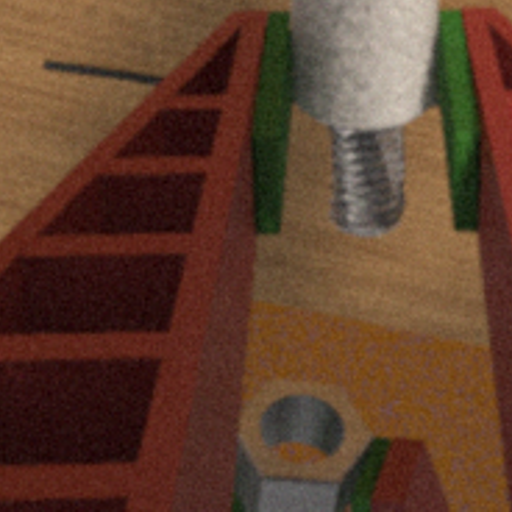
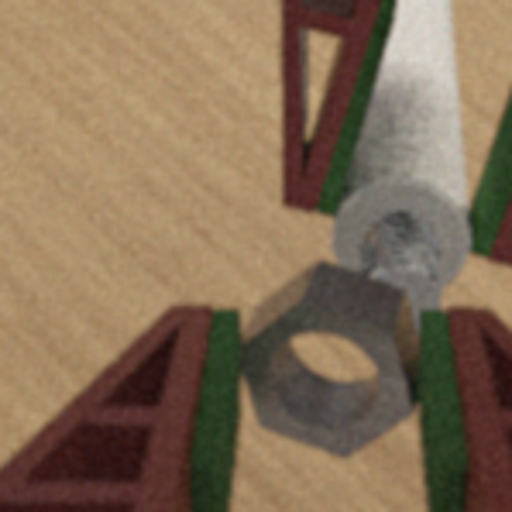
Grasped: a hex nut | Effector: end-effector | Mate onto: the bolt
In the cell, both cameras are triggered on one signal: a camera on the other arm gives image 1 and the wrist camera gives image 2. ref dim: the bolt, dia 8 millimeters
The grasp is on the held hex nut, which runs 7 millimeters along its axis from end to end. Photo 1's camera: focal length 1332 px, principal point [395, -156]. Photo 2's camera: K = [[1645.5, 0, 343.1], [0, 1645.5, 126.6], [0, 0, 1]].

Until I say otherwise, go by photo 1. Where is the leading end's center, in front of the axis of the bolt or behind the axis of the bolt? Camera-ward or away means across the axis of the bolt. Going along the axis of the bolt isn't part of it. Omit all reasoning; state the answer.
In front

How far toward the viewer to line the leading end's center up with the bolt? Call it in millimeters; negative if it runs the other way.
-6.2

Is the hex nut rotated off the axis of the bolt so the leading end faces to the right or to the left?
Right

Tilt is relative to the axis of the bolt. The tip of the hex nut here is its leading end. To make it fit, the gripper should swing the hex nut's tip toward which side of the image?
Left

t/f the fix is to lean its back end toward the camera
true

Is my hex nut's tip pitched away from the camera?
No.
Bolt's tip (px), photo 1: [367, 216]
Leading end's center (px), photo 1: [302, 428]
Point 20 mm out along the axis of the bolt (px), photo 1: [369, 380]
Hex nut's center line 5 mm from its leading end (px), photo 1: [296, 464]
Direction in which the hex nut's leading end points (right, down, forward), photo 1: [0.15, -0.91, -0.39]
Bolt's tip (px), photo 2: [400, 305]
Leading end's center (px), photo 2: [341, 335]
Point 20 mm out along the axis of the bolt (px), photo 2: [400, 418]
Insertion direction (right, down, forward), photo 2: [0.03, -0.37, 0.93]
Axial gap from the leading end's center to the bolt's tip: 20.5 mm
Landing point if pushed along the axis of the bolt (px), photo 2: [349, 227]
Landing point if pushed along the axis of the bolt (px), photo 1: [297, 253]
